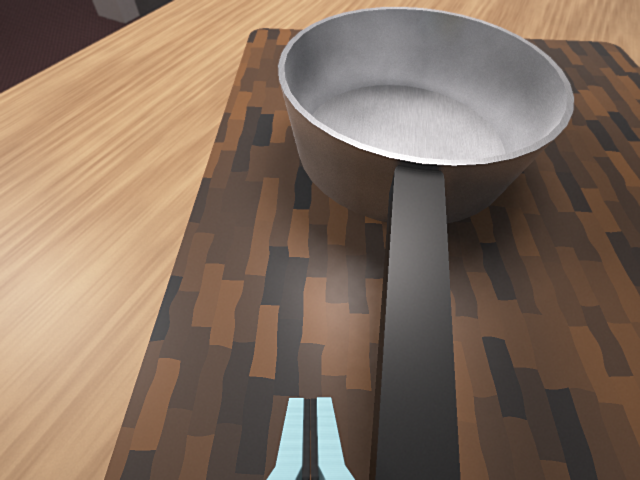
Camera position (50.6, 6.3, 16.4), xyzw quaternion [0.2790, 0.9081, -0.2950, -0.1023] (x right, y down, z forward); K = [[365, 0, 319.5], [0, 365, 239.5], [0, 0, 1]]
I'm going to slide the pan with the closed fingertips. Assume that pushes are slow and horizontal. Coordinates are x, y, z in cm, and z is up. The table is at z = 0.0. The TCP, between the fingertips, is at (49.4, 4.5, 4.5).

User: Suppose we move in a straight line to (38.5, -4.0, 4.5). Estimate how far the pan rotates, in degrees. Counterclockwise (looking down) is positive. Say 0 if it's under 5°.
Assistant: 0

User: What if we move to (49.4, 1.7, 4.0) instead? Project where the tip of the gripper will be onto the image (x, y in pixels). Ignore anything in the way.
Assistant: (264, 347)

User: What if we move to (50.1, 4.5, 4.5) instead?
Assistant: (290, 434)
